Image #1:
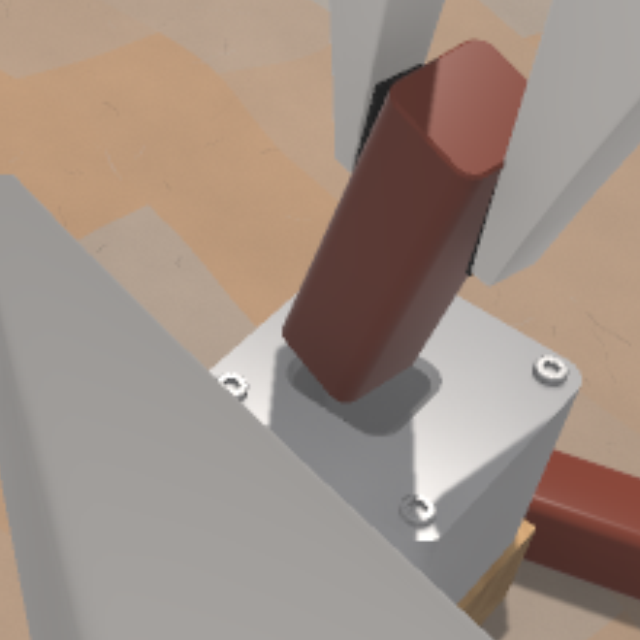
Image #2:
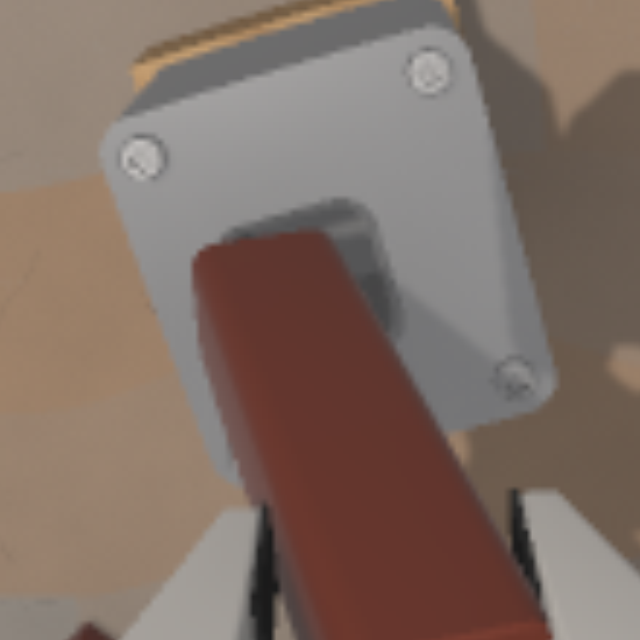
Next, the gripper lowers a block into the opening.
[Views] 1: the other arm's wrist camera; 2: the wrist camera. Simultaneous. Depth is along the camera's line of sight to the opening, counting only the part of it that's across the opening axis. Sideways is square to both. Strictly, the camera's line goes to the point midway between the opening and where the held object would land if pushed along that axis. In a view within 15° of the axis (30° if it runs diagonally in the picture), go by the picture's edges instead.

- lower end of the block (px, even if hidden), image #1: (348, 343)
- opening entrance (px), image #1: (363, 376)
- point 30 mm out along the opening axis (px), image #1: (399, 258)
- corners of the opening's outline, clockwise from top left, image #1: (286, 376), (348, 319), (441, 376), (380, 436)
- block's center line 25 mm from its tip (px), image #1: (382, 280)
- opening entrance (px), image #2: (308, 291)
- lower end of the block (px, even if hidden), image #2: (266, 300)
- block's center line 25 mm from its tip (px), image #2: (309, 397)
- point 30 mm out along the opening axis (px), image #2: (300, 375)
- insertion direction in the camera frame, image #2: [-0.03, -0.46, 0.89]
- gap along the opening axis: 3.4 mm
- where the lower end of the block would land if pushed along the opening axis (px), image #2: (268, 291)
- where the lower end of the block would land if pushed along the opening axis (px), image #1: (344, 356)

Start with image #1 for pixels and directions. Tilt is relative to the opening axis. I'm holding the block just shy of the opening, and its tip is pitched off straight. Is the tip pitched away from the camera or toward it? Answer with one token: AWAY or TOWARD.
AWAY

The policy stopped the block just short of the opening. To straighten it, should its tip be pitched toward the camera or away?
Its tip should be pitched toward the camera.

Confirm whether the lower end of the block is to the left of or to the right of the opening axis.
left

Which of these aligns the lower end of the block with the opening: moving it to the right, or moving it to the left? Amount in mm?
4.2 mm right

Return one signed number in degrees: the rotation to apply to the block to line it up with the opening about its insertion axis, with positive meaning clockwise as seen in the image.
-13.3

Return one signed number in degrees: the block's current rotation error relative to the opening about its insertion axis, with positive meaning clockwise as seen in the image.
13.3

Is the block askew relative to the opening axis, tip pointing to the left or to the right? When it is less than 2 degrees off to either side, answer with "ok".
left

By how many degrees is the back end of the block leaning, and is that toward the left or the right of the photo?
5.7°, toward the right.

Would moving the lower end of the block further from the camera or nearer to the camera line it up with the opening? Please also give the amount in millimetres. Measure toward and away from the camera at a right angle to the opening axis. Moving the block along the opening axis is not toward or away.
3.4 mm nearer

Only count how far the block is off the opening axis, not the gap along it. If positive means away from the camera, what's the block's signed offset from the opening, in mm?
+3.4 mm

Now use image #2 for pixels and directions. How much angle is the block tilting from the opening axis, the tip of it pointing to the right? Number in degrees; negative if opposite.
-15.6

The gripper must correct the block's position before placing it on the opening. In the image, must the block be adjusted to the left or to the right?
To the right

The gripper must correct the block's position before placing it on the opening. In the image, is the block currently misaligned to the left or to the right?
To the left
